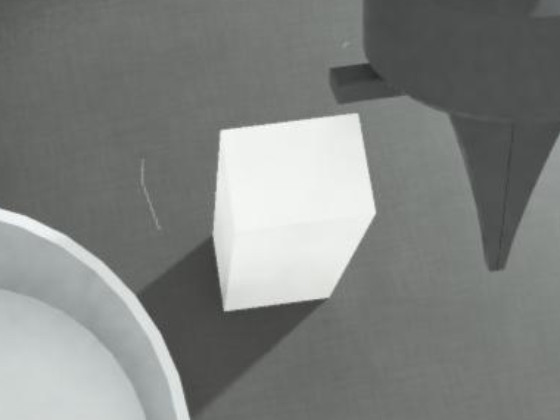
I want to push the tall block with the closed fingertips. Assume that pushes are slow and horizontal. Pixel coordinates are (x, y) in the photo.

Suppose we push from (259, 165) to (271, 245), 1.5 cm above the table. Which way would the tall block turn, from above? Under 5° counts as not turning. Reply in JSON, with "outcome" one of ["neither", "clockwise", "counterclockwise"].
{"outcome": "neither"}
